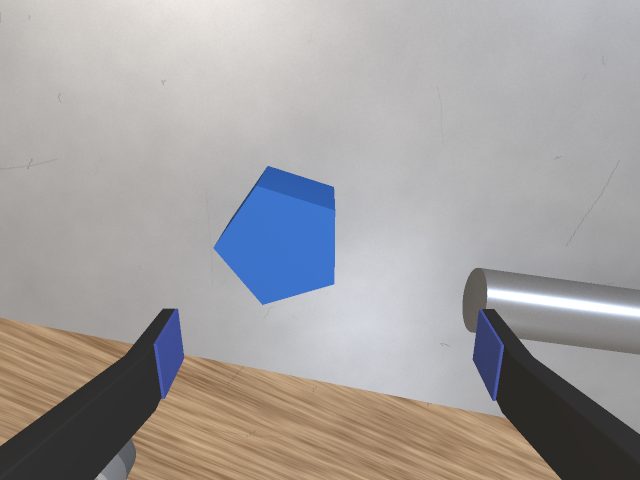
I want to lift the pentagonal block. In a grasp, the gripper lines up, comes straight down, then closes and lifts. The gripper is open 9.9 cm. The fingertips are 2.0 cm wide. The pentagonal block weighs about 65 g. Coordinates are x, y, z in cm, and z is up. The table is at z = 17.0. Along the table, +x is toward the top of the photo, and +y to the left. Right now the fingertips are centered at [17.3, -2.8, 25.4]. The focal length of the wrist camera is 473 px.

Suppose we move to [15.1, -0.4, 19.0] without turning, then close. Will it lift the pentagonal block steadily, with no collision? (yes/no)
no

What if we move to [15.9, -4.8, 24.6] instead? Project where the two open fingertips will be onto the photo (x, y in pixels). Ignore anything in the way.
[247, 357] and [520, 358]

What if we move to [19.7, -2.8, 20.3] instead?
[210, 220] and [446, 220]

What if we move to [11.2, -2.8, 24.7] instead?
[202, 459] and [452, 461]

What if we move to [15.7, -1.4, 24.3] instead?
[157, 355] and [425, 356]

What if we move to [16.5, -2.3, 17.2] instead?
[220, 261] and [416, 261]

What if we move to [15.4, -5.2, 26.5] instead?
[250, 405] and [553, 406]

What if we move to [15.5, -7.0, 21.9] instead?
[310, 326] and [548, 327]

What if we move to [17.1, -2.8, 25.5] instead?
[181, 340] and [475, 341]
